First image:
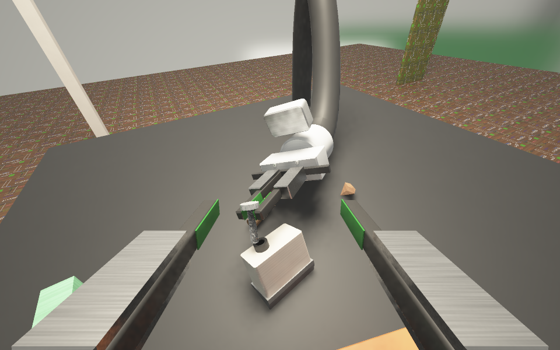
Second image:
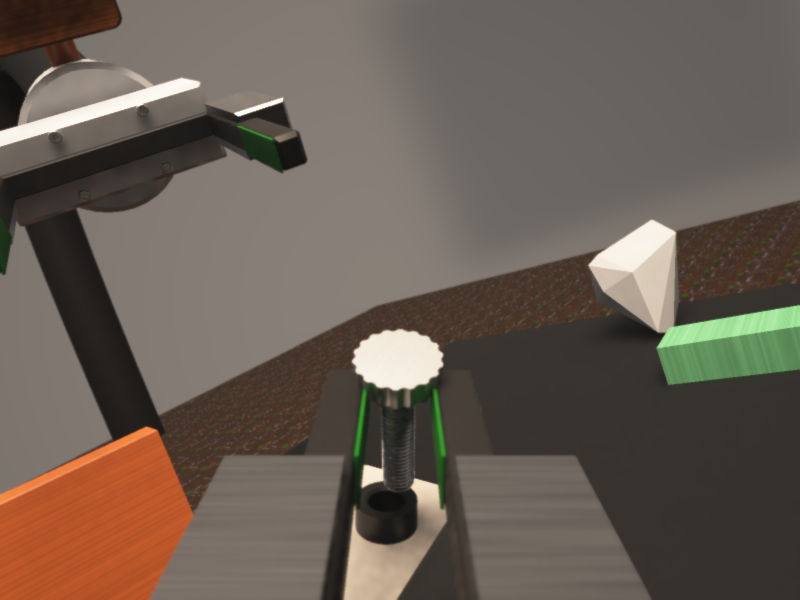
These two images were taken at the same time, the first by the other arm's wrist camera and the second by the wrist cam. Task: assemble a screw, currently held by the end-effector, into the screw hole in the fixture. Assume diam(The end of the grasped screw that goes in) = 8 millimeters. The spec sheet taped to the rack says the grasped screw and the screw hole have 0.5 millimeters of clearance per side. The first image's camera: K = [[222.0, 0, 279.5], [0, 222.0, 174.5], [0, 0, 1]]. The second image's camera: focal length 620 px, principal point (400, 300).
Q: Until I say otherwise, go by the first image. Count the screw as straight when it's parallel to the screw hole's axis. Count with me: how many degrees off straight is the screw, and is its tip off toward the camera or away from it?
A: 13 degrees, toward the camera.
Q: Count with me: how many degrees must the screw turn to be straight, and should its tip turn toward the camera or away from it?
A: 13 degrees, away from the camera.
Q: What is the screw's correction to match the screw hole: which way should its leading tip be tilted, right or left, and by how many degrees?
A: Right, 13 degrees
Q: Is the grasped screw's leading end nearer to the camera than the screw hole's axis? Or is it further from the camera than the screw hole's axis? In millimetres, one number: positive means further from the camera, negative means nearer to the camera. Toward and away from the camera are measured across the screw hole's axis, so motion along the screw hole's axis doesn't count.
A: -1
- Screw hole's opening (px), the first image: (260, 242)
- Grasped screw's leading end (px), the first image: (255, 242)
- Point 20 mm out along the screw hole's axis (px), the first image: (253, 226)
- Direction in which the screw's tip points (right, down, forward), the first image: [0.13, 0.99, 0.06]
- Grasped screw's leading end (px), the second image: (398, 480)
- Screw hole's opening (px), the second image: (386, 498)
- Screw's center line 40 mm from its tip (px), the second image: (398, 359)
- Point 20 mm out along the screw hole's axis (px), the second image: (386, 425)
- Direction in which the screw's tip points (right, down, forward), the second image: [0.00, 0.81, 0.59]
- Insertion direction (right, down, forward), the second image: [-0.01, 0.95, 0.30]
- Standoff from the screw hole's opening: 3 mm
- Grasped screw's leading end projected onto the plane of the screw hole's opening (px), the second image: (398, 489)
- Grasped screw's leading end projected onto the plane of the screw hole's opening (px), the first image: (255, 244)
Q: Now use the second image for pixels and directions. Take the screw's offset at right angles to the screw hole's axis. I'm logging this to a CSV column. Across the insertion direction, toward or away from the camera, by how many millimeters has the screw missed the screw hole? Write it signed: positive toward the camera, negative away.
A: -4
